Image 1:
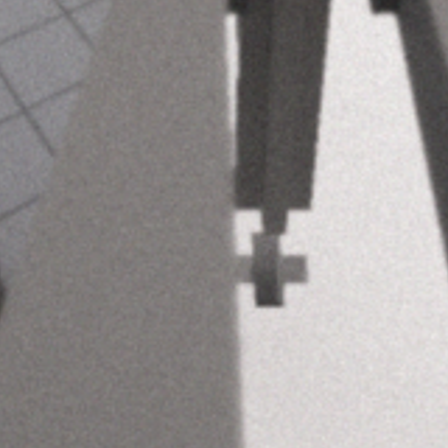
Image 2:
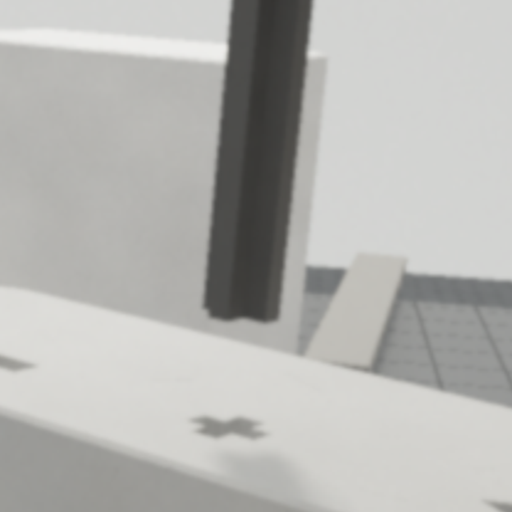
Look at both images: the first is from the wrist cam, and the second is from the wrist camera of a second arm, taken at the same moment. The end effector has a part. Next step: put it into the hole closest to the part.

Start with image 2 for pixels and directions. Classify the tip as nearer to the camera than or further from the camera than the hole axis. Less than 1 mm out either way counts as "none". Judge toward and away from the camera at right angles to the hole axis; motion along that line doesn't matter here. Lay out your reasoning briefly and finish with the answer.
Image 2: tip at x=240, y=314, hole at x=228, y=427
Image 1: tip at x=271, y=199, hole at x=267, y=268
Let g be the gap along the axis, d the offset away from image 2's camera, and s the offset to the right in image 2
s ≈ 0.1 mm
In image 2 it looks 11.8 mm out along the axis: 0.96 g + 0.28 d = 11.8
In image 1 it looks 0.0 mm across the axis (right is positive): 0.75 d + 0.67 s = 0.0
Solving: g = 12.3 mm, d = -0.1 mm
Answer: none
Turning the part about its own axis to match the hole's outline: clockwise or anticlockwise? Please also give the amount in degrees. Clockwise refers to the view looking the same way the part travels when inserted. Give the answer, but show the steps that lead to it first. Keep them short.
Across its tip, its midline runs from x=209, y=307 to x=272, y=322
Matched to the hole, that would run from x=209, y=307 to x=272, y=322
So it's rolled about 0°
Answer: 0 degrees
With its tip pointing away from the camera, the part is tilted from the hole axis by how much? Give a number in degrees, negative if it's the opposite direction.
0
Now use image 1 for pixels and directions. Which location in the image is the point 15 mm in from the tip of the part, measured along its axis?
x=277, y=102
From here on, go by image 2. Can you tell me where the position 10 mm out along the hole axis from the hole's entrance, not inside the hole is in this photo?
x=237, y=335
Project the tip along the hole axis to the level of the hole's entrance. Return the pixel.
x=229, y=427
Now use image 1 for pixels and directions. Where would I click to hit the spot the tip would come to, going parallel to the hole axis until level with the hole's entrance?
x=267, y=270
